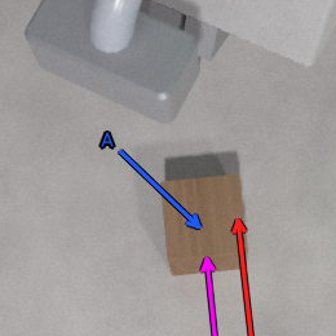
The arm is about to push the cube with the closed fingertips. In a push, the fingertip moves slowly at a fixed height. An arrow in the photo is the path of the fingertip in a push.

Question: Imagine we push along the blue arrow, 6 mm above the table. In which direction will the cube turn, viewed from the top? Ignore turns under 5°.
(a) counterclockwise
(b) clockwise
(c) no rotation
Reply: a
